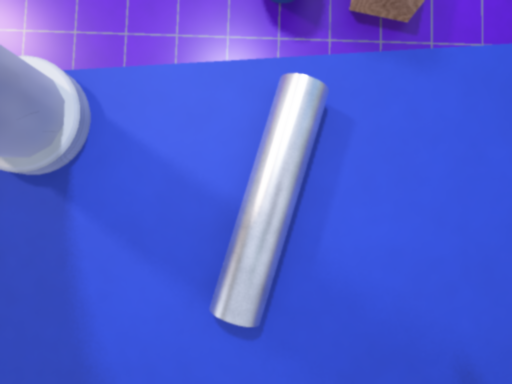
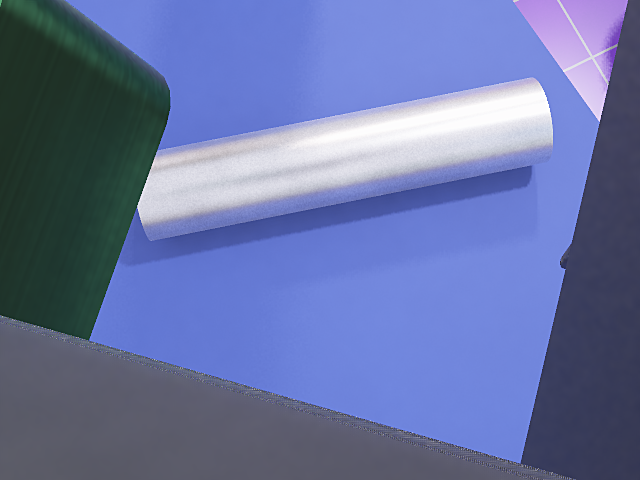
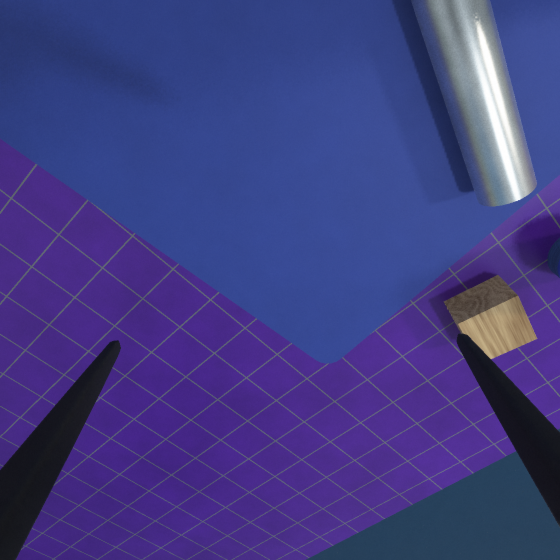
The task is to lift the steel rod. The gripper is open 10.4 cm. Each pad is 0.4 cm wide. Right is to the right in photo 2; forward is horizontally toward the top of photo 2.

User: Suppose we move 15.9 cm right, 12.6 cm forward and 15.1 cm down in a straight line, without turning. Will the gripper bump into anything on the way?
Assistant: No
